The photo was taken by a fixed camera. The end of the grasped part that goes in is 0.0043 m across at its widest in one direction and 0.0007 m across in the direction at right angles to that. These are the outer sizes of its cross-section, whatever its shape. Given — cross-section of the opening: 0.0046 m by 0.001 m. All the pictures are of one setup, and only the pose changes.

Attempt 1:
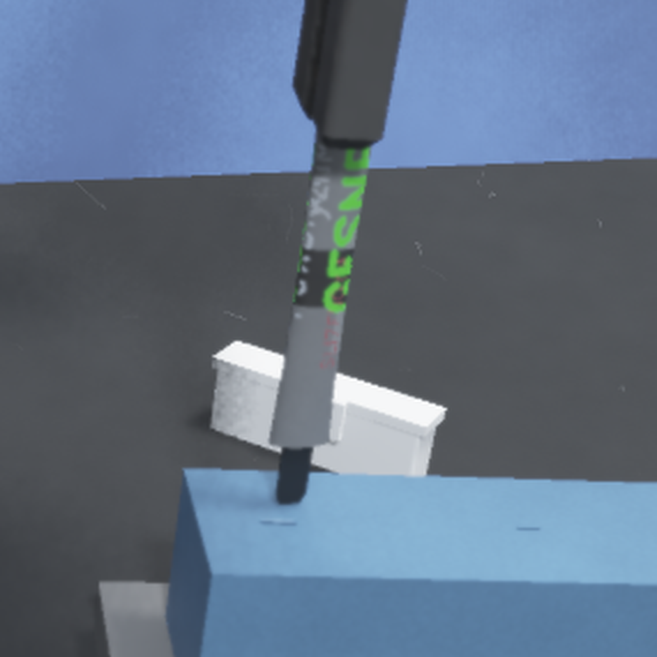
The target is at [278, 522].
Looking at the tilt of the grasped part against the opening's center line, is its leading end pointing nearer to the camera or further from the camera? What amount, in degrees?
2 degrees nearer
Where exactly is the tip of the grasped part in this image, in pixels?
[289, 503]
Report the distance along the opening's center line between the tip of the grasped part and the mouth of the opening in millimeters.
0.5 mm

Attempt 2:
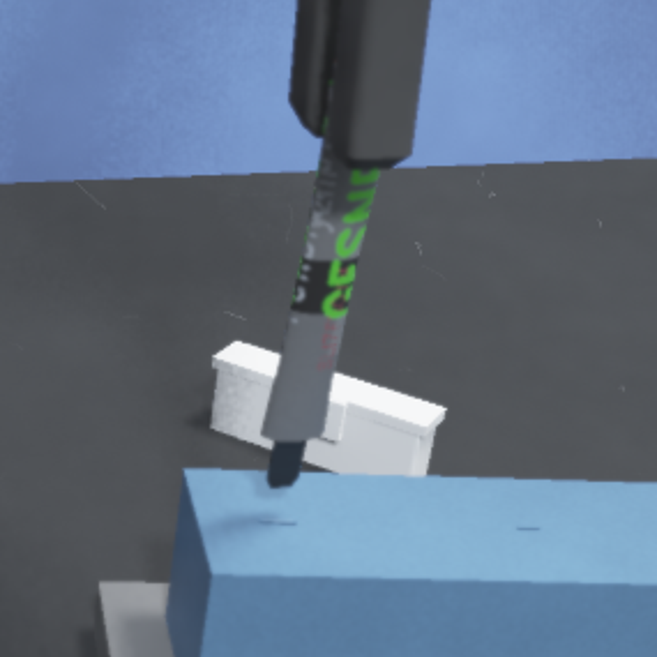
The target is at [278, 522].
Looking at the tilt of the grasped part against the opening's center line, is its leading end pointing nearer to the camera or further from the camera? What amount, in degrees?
11 degrees further
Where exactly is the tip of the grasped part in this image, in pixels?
[280, 486]
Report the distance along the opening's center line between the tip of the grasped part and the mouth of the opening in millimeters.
4.1 mm

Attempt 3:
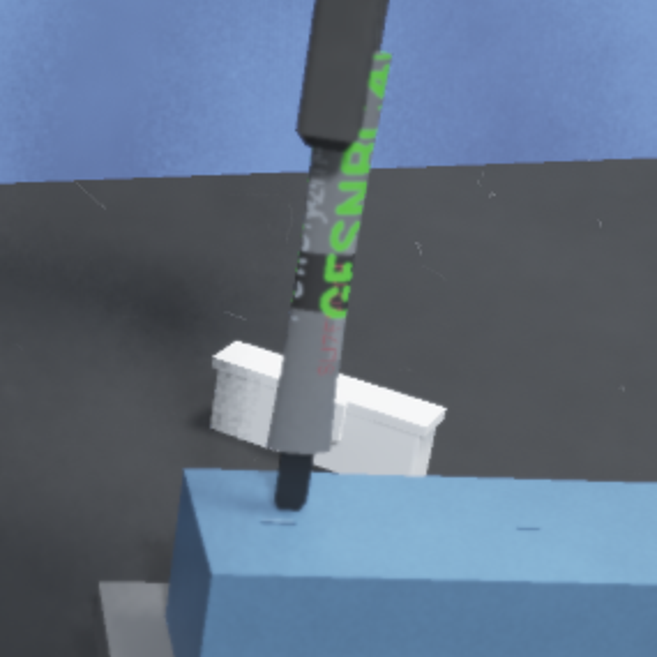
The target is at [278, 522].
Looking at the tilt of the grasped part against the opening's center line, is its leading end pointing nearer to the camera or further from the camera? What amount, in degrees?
4 degrees nearer
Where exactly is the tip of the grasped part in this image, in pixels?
[289, 510]
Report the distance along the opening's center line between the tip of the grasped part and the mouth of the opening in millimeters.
0.2 mm

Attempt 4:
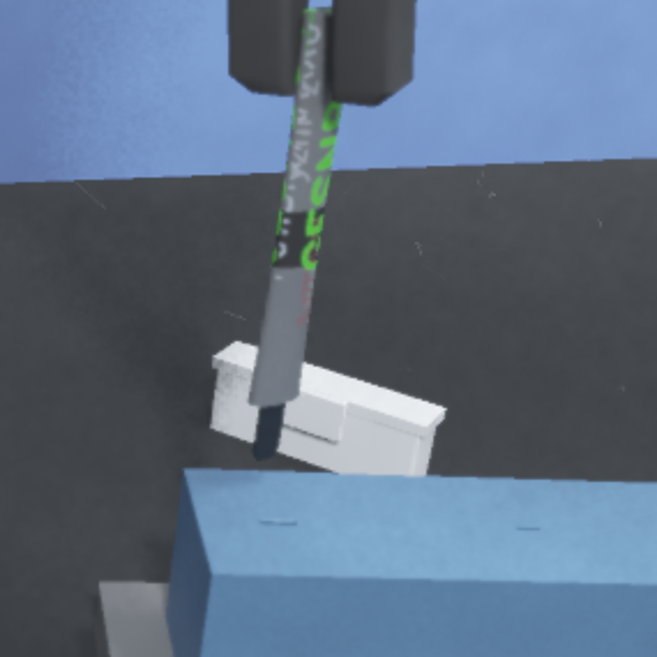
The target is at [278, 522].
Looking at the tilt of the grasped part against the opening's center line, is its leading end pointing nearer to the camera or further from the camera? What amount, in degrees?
0 degrees
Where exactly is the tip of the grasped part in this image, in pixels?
[264, 458]
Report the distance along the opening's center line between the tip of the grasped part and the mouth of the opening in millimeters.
3.5 mm

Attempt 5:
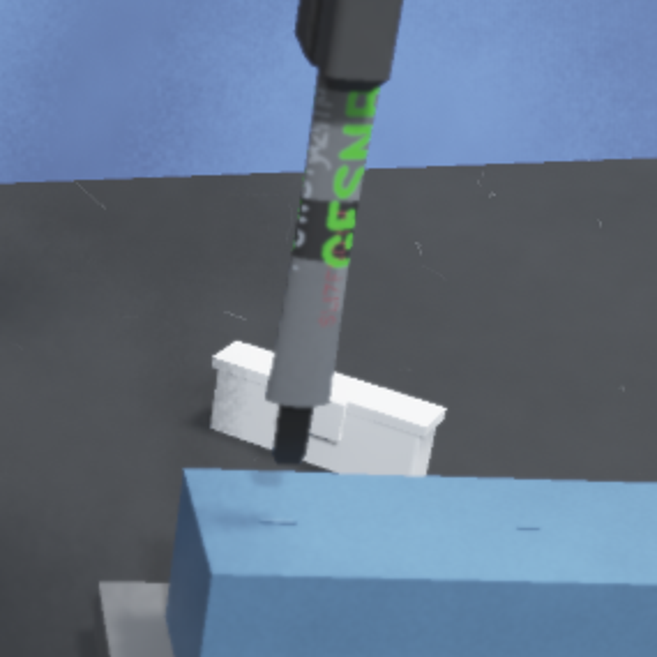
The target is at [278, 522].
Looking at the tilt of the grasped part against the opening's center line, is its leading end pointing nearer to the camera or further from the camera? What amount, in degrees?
0 degrees
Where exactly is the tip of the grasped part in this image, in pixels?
[287, 463]
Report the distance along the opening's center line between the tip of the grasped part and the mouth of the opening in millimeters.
8.3 mm

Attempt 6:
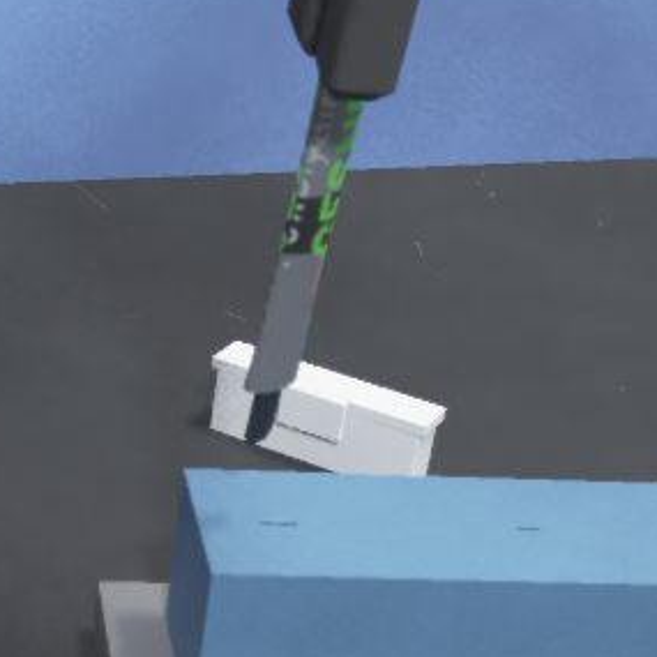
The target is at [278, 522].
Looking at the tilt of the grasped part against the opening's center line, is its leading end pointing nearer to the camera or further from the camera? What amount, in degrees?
8 degrees further
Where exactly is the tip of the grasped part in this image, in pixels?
[256, 441]
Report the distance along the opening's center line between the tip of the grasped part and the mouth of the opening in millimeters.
11.3 mm

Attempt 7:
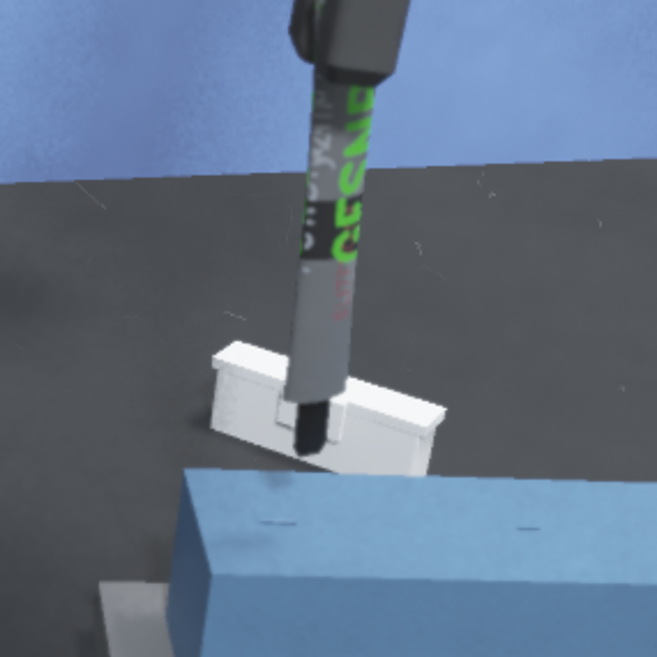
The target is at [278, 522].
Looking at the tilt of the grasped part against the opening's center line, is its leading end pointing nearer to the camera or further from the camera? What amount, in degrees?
8 degrees further
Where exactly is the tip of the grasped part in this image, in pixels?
[308, 454]
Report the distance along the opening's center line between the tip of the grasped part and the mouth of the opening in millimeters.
11.7 mm

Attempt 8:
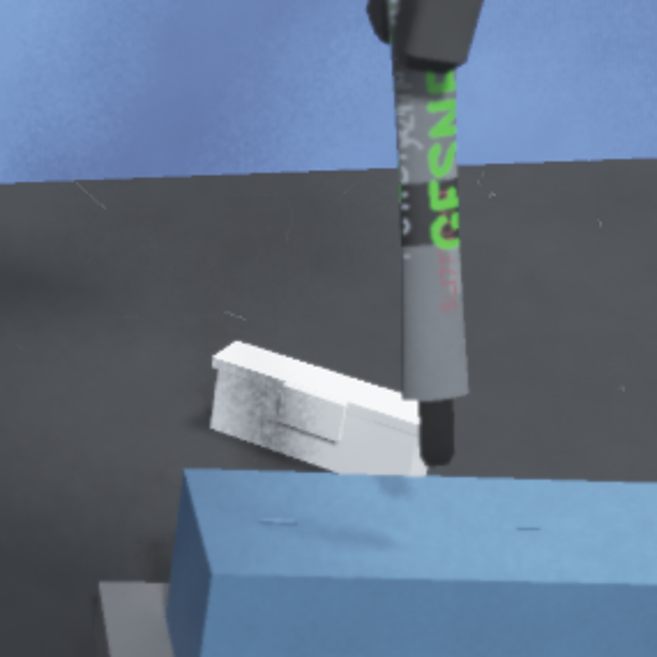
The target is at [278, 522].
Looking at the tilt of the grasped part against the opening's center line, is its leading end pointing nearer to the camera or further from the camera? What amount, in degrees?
8 degrees nearer
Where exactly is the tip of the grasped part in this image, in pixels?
[437, 465]
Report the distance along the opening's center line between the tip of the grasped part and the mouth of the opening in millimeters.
11.7 mm
